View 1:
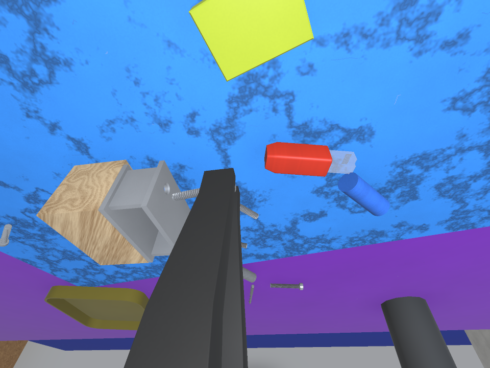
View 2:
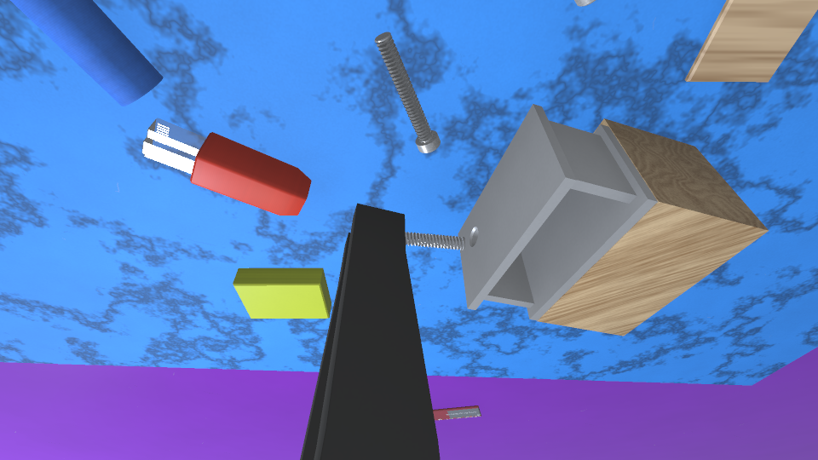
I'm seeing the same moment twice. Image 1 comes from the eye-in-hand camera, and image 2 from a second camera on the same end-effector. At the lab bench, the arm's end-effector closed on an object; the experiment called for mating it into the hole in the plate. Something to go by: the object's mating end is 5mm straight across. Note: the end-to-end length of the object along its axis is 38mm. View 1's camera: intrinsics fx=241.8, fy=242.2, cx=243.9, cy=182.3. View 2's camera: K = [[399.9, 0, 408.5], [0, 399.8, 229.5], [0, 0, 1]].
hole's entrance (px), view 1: (167, 188)
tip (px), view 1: (173, 197)
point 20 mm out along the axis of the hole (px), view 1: (198, 185)
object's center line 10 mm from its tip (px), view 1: (188, 194)
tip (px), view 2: (463, 243)
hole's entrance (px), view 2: (473, 236)
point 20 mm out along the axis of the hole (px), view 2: (421, 225)
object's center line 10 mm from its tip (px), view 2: (435, 241)
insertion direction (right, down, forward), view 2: [0.96, 0.20, 0.22]
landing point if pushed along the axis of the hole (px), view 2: (477, 246)
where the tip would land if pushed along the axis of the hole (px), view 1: (165, 198)
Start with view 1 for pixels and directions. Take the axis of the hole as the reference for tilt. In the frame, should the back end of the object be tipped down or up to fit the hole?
down
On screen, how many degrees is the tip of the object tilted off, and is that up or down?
5.4°, down
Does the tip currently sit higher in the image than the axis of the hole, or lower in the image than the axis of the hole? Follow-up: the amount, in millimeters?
5.5 mm lower
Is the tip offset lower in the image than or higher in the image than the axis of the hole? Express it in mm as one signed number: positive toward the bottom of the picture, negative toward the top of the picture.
5.5
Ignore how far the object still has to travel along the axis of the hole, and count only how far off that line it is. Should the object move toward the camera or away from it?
away
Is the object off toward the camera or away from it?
toward
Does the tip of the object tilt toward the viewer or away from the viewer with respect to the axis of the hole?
away
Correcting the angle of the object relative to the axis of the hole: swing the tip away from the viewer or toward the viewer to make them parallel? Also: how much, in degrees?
6.6° toward
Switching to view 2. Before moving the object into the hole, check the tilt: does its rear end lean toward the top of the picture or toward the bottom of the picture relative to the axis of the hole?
down
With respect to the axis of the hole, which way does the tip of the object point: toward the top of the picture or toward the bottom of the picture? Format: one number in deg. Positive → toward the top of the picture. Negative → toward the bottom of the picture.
6.5
